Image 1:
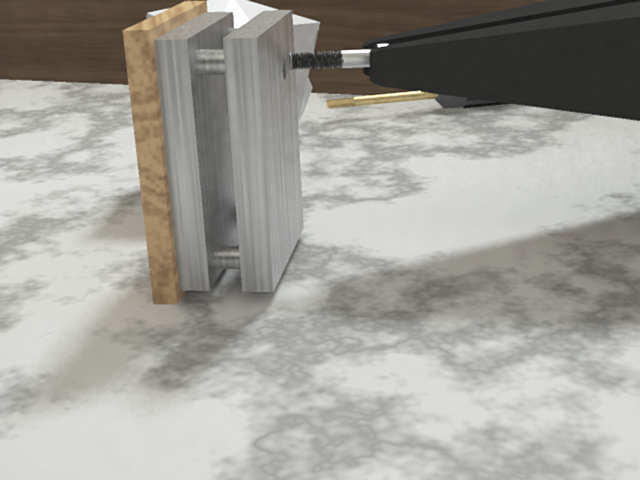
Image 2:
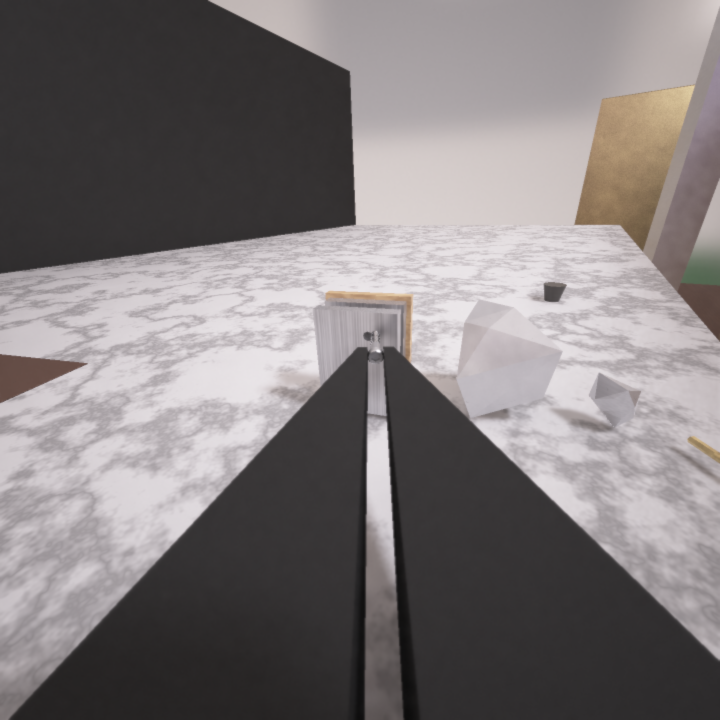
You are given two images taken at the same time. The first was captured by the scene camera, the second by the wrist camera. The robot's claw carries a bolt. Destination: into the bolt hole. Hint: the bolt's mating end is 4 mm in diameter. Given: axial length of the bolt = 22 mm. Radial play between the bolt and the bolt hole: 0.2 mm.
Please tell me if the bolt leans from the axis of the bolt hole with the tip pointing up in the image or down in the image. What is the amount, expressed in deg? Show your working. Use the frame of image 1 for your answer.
Tip at (289, 61)
10 mm back along its center line: (334, 59)
If it were straight, that would be at (334, 60)
The difference has a component of 1.0 px up in the image
At about 4.58 px/mm, that's 1.0 / 4.58 = 0.2 mm
Its rear end leans asin(0.2 / 10) = 1° that way, so its tip points down in the image
Final answer: Down, 1°
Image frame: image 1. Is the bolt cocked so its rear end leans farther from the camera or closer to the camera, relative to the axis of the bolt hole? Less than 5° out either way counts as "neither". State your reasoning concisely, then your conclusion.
Tip at (289, 61)
10 mm back along its center line: (334, 59)
If it were straight, that would be at (334, 60)
The difference has a component of 1.7 px farther from the camera
At about 0.61 px/mm, that's 1.7 / 0.61 = 2.8 mm
Its rear end leans asin(2.8 / 10) = 16° that way, so its tip points closer to the camera
Final answer: Farther
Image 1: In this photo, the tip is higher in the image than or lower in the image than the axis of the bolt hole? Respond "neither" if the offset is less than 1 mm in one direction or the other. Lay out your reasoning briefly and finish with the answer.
Tip at (289, 61), bolt hole at (284, 70)
Gap along the axis ≈ 0.6 mm
Pushed straight in, it lands at (287, 61)
Its miss has a component of 8.5 px up in the image
Scale that way ≈ 4.6 px/mm
Offset = 8.5 / 4.6 = 1.8 mm
Final answer: Higher
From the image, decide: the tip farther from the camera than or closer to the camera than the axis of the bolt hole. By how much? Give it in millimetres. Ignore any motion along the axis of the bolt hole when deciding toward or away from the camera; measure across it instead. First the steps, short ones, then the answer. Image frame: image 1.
Image 1: tip at (289, 61), bolt hole at (284, 70)
Image 2: tip at (375, 334), bolt hole at (367, 336)
Let g be the gap along the axis, d the offset away from image 1's camera, and s the offset downward in image 1
s ≈ -1.9 mm
In image 1 it looks 1.2 mm out along the axis: 0.98 g + 0.19 d = 1.2
In image 2 it looks 2.1 mm across the axis (right is positive): 0.89 d + 0.45 s = 2.1
Solving: g = 0.6 mm, d = 3.3 mm
Final answer: Farther, 3.3 mm
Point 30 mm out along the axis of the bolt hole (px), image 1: (421, 67)
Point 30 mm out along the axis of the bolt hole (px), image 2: (345, 365)
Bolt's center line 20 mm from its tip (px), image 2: (375, 354)
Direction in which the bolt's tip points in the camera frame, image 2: [0.03, -0.45, 0.89]
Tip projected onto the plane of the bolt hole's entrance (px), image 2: (375, 334)
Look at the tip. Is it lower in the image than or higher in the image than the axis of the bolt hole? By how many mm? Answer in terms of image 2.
Higher, 1.4 mm
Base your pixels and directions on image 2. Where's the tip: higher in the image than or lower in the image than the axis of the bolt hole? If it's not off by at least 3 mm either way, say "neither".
neither
